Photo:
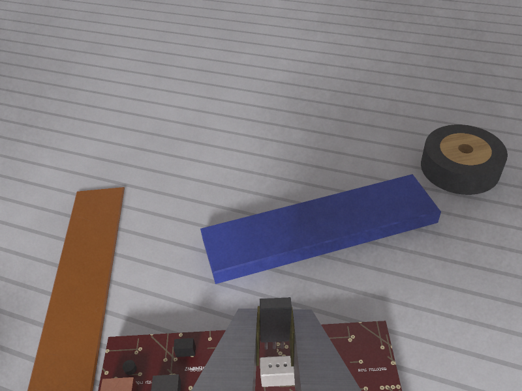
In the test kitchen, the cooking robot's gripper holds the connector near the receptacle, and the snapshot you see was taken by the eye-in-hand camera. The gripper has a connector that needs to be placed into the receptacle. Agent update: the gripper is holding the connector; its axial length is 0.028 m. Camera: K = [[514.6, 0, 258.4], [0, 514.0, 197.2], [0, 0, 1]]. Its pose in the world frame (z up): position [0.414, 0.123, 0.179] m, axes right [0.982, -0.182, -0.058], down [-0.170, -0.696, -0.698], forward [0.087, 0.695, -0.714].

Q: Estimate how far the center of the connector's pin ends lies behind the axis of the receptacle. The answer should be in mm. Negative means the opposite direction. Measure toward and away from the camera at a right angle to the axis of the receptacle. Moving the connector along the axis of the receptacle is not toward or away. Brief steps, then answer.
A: Lower end at x=274, y=347, receptacle at x=277, y=365
Gap along the axis ≈ 13.7 mm
Pushed straight in, it lands at x=275, y=368
Its miss has a component of 2.7 px toward the viewer
Scale that way ≈ 2.84 px/mm
Offset = 2.7 / 2.84 = 1.0 mm
=> -1.0
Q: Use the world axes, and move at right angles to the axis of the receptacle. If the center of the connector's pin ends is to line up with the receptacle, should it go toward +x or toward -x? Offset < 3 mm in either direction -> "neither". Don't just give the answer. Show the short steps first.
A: Move to the right ≈ 0.7 mm, along [0.99, -0.14, 0.00]
Move away from the viewer ≈ 0.9 mm, along [0.14, 0.99, 0.00]
x: 0.7 × 0.99 + 0.9 × 0.14 = 0.8 mm
=> neither
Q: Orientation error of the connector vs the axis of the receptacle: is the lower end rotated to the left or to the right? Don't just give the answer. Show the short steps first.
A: Lower end at x=274, y=347
20 mm back along its center line: x=275, y=316
If it were straight, that would be at x=271, y=313
The difference has a component of 3.3 px to the right
At about 3.52 px/mm, that's 3.3 / 3.52 = 0.9 mm
Its top leans asin(0.9 / 20) = 3° that way, so its lower end points to the left
=> left
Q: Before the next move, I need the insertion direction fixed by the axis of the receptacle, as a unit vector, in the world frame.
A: [0.00, 0.00, -1.00]
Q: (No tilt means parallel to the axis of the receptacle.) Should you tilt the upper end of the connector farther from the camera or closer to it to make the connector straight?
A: farther
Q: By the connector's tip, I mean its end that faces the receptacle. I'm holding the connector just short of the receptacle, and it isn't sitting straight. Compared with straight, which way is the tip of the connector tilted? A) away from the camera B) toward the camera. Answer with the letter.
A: A
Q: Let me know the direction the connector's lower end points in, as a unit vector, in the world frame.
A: [-0.04, 0.06, -1.00]
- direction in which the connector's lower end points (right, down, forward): [0.01, 0.66, 0.75]
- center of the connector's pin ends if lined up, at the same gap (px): x=276, y=344
